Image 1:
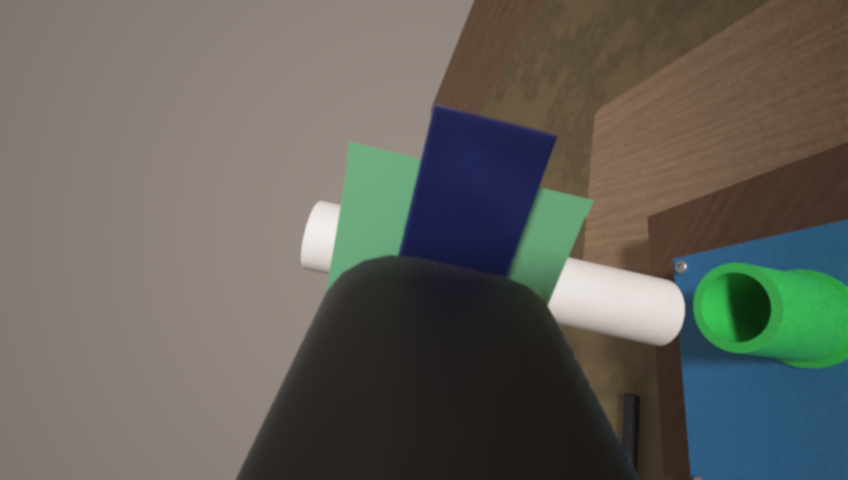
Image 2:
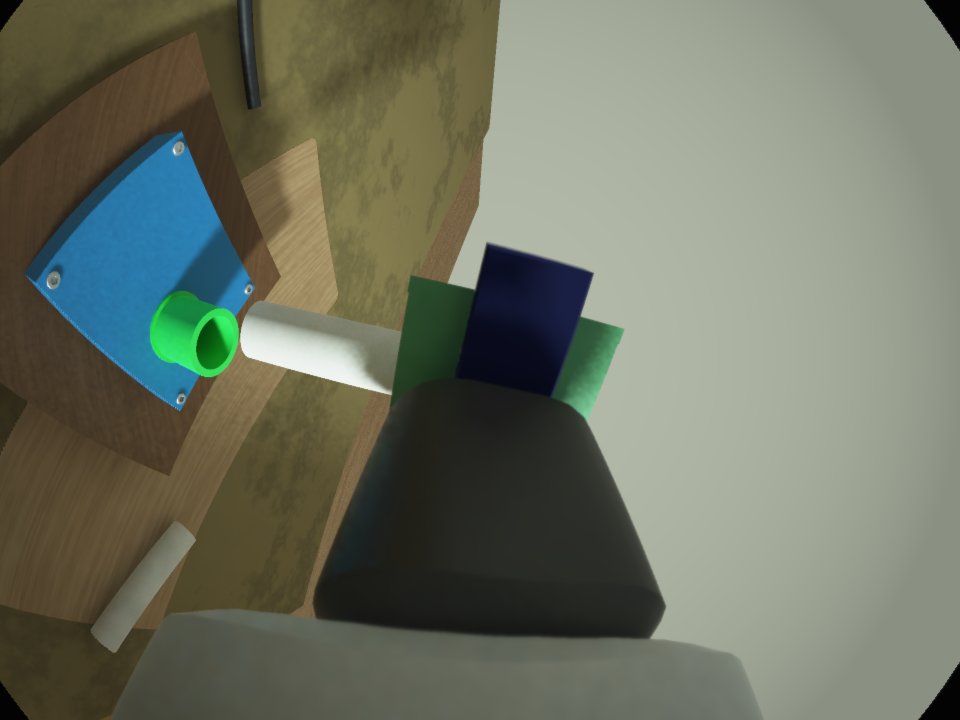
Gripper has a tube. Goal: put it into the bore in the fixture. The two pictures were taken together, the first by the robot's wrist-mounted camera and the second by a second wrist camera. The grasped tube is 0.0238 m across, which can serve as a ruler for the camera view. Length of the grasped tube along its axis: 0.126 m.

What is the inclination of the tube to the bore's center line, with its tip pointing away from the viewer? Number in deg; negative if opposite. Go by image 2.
-7
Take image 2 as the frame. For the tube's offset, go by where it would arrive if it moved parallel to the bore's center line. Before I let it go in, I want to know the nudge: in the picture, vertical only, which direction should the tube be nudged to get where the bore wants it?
Down
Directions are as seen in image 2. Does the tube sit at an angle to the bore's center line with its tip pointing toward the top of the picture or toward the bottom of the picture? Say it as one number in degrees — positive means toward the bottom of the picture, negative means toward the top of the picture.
4
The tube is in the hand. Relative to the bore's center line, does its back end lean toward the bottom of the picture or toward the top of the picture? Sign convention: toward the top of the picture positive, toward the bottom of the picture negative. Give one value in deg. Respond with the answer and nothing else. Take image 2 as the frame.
4
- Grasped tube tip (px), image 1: [658, 312]
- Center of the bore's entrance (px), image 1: [733, 306]
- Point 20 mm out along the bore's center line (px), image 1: [685, 298]
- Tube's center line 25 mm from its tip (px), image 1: [593, 297]
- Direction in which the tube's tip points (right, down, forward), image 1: [0.97, 0.22, 0.06]
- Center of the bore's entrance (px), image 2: [215, 343]
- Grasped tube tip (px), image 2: [256, 329]
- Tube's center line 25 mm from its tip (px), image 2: [308, 342]
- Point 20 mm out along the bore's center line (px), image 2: [246, 355]
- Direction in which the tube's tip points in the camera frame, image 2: [-0.97, -0.22, -0.06]
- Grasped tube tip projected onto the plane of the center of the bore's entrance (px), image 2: [224, 318]
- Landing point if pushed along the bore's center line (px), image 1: [705, 319]
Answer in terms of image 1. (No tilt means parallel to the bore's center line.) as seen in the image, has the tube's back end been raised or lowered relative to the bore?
it's been raised.
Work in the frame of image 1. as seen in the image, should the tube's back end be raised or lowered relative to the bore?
it should be lowered.
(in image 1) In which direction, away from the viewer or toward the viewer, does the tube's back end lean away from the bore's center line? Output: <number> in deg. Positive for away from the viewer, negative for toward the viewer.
7
